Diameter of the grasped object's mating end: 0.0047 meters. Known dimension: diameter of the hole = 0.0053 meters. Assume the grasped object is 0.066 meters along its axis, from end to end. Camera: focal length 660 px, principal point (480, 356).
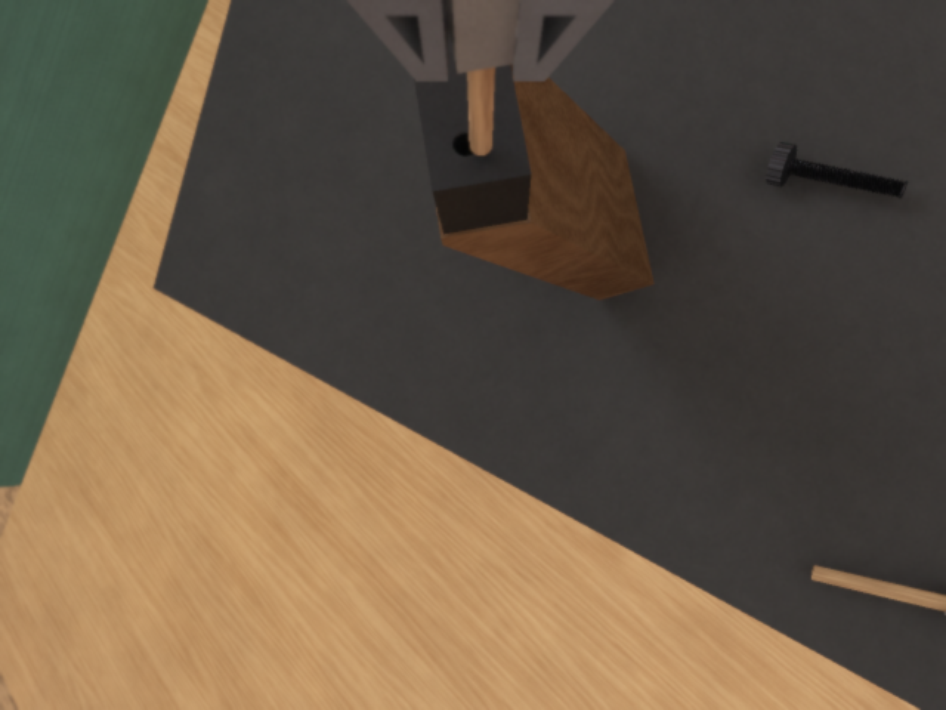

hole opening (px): (465, 143)
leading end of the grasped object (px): (480, 145)
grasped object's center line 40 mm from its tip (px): (481, 31)
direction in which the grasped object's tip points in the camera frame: [0.00, 0.12, 0.99]
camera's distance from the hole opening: 15.1 cm
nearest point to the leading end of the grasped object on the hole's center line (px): (465, 139)
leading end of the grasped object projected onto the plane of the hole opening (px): (481, 149)

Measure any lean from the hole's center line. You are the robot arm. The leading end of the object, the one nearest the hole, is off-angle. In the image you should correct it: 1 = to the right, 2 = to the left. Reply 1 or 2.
1

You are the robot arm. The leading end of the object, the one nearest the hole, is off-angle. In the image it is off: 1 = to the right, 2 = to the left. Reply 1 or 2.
2

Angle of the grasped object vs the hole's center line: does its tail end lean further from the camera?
no

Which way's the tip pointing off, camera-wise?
Away from the camera.

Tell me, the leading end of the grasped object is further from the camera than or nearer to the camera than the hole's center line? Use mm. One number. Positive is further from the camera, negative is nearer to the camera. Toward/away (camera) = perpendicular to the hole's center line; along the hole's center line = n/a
-1.7

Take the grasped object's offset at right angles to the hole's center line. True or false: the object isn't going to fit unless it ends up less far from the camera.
False
